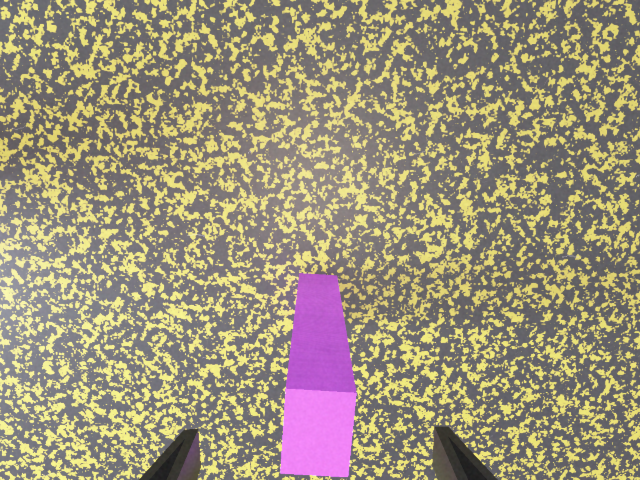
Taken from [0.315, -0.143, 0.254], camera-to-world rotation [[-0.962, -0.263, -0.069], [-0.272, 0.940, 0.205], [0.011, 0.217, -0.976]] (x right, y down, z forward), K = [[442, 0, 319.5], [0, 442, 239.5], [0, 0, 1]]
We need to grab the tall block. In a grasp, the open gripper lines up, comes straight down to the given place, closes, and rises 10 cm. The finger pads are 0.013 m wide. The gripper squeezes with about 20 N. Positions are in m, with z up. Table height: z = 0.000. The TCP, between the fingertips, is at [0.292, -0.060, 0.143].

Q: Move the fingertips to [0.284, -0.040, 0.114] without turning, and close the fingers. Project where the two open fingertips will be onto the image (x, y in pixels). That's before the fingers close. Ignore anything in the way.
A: [230, 446] and [415, 444]

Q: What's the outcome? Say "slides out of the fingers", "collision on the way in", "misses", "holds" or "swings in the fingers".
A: holds

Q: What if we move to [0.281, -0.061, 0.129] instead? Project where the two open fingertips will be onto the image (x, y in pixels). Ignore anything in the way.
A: [244, 424] and [454, 422]

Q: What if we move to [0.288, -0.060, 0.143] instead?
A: [211, 451] and [444, 448]
